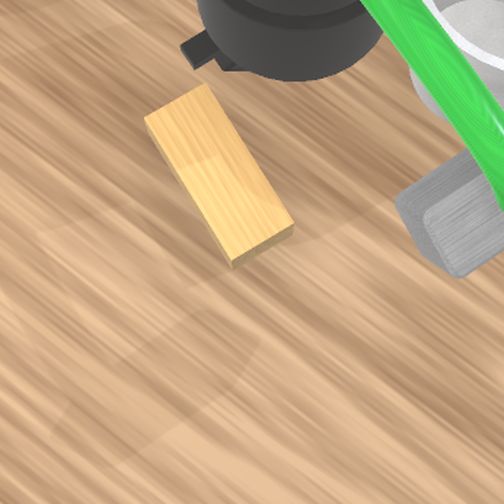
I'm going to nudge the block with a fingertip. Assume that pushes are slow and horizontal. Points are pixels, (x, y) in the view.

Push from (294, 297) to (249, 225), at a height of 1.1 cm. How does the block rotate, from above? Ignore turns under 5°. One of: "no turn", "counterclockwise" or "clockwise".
no turn
